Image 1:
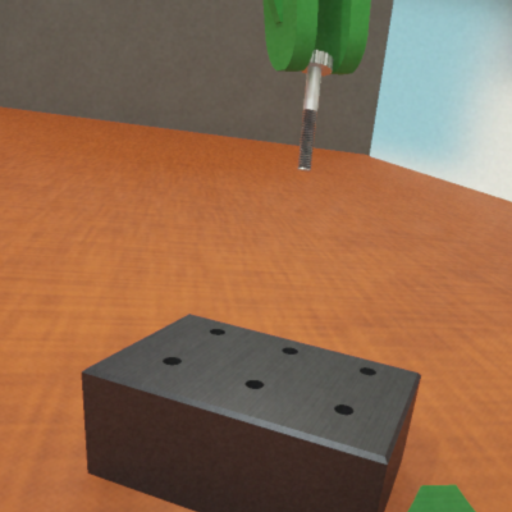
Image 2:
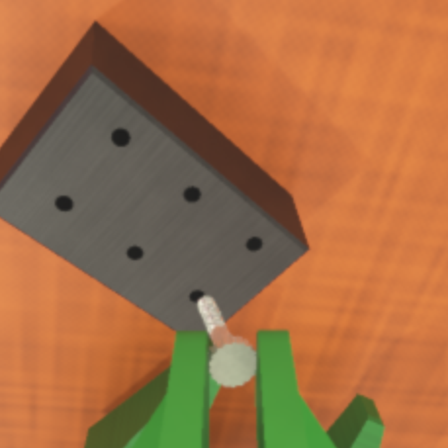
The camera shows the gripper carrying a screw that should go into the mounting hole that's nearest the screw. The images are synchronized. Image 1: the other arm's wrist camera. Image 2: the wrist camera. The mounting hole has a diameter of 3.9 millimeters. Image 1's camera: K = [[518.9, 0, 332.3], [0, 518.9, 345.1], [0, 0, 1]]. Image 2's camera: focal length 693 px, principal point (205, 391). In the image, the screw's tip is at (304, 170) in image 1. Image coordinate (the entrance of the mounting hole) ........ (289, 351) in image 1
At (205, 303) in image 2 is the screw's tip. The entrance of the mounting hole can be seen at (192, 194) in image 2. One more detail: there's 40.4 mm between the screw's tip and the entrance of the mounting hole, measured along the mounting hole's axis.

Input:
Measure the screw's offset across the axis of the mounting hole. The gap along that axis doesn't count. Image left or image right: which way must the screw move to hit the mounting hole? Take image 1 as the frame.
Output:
Image right

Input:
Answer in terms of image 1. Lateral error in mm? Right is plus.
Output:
-1.3 mm

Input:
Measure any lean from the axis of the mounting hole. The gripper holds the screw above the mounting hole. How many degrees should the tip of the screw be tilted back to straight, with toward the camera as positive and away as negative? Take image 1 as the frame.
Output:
-15.7°

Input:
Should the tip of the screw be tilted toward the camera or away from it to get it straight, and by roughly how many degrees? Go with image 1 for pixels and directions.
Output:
Away from the camera, 15.7°

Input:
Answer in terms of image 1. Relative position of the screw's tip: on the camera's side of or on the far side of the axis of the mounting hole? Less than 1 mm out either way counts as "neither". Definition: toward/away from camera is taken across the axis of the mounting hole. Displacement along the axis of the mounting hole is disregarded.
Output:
far side

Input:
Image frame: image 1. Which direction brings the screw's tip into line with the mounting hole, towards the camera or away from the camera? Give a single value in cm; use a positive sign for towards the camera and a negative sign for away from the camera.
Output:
0.20
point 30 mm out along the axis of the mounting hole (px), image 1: (304, 223)
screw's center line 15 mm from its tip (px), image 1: (311, 94)
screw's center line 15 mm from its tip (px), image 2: (223, 342)
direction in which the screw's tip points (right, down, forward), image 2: [-0.18, -0.50, 0.85]
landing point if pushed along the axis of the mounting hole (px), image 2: (190, 184)
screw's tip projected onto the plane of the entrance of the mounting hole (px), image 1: (284, 346)
